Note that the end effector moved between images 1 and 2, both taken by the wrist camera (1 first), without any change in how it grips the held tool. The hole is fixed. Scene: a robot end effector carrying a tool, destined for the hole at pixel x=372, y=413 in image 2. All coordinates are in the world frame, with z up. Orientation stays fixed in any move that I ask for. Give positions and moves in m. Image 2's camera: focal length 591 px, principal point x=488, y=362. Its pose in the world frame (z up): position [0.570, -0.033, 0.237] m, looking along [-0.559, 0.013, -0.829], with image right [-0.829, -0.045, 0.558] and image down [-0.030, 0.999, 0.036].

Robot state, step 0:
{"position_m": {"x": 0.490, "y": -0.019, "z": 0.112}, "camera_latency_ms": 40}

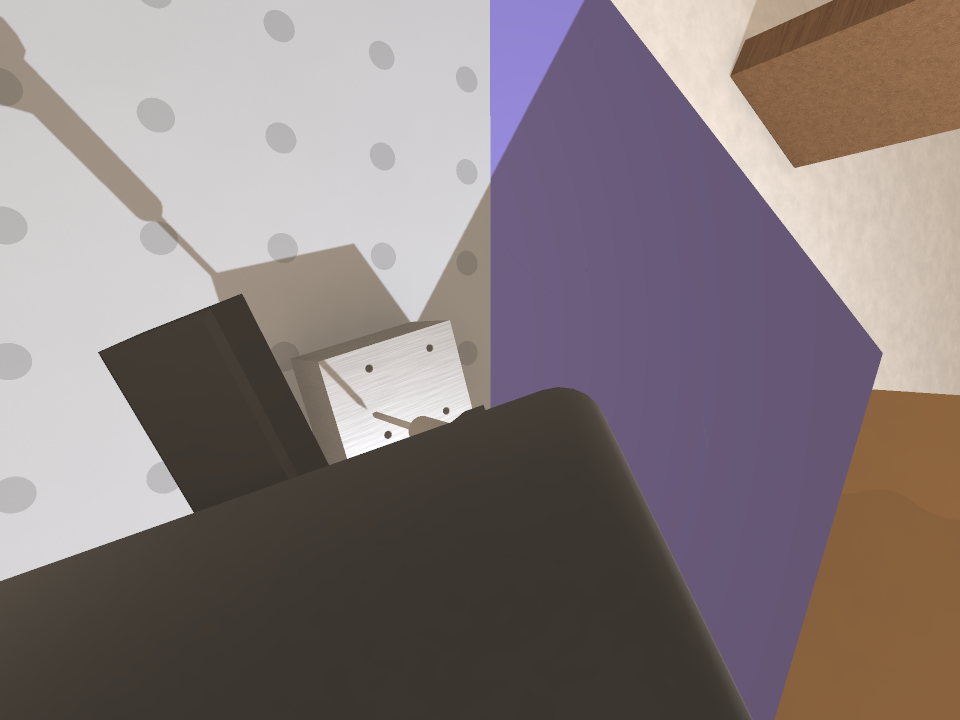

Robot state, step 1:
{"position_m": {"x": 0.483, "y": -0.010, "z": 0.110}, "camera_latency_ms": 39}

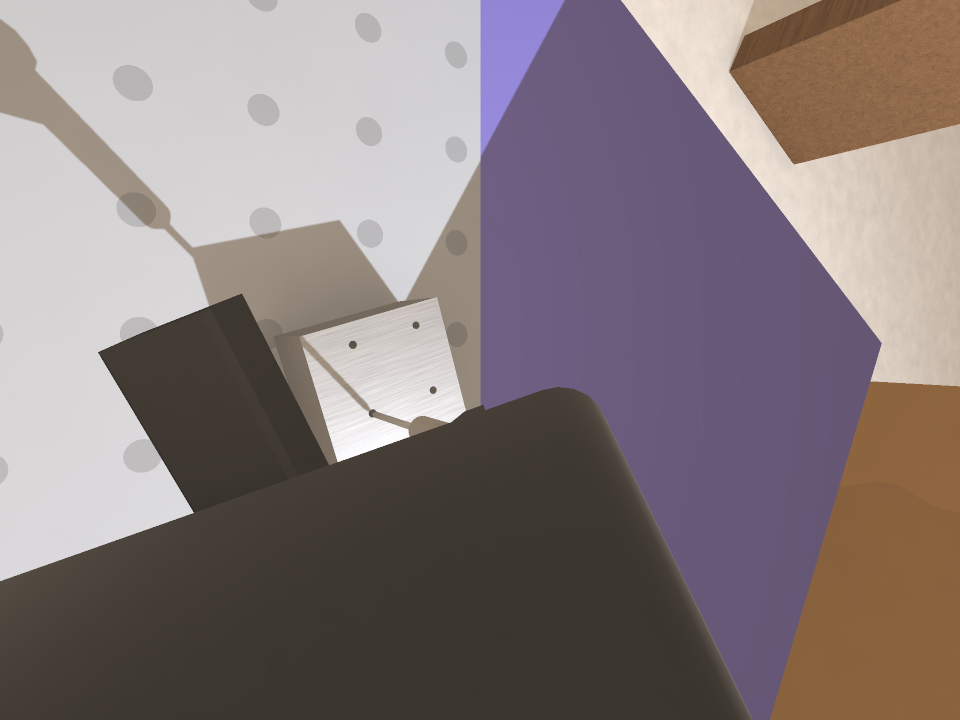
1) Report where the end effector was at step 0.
{"x": 0.490, "y": -0.019, "z": 0.112}
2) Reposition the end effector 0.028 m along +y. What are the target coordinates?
{"x": 0.483, "y": 0.018, "z": 0.110}
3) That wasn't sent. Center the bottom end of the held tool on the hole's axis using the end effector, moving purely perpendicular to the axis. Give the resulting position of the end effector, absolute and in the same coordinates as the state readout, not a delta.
{"x": 0.483, "y": -0.010, "z": 0.110}
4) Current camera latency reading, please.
39 ms
